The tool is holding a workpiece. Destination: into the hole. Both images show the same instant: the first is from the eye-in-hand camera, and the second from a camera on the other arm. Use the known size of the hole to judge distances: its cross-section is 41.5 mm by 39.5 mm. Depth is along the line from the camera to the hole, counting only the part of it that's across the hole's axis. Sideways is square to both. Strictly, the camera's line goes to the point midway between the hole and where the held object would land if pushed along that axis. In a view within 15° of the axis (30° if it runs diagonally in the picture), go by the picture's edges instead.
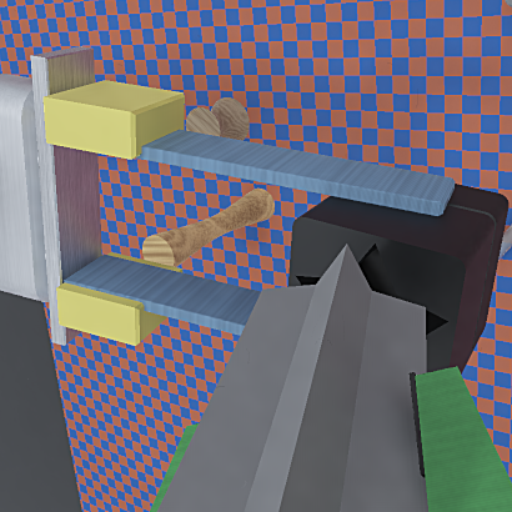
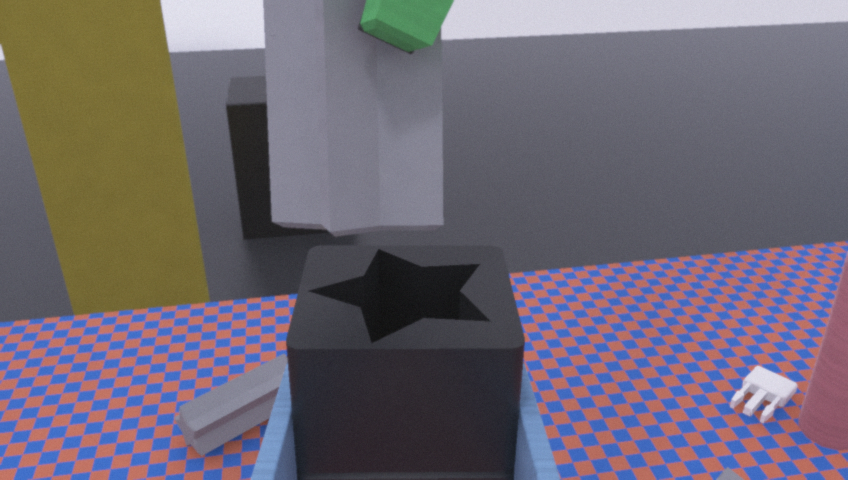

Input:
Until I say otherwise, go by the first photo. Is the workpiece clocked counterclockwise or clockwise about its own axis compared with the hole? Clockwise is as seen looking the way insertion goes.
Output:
counterclockwise
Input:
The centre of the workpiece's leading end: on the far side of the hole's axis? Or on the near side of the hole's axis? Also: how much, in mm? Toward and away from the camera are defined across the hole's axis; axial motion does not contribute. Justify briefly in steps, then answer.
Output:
The first photo: tip at [341, 318], hole at [365, 320]
The second photo: tip at [364, 225], hole at [405, 290]
Let g be the gap along the axis, d the offset away from the first photo's camera, and s the offset to the right in the first photo
s ≈ -4.6 mm
In the first photo it looks 3.3 mm out along the axis: 0.58 g + 0.81 d + 0.02 s = 3.3
In the second photo it looks 13.8 mm out along the axis: 0.87 g - 0.25 d + 0.43 s = 13.8
Solving: g = 16.0 mm, d = -7.3 mm
Answer: near side, 7.3 mm
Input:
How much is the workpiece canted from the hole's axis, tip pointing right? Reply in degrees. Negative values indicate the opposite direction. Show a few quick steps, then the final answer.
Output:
Tip at [341, 318]
50 mm back along its center line: [308, 472]
If it were straight, that would be at [220, 451]
The difference has a component of 79.9 px right
At about 6.2 px/mm, that's 79.9 / 6.2 = 12.9 mm
Its back end leans asin(12.9 / 50) = 15° that way, so its tip points left
Answer: -15
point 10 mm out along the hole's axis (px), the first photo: [350, 339]
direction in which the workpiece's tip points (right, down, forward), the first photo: [0.13, -0.34, 0.93]
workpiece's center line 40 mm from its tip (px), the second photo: [360, 30]
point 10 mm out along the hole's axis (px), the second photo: [405, 250]
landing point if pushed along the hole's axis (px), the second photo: [366, 291]
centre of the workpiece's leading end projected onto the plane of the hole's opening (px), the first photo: [368, 290]
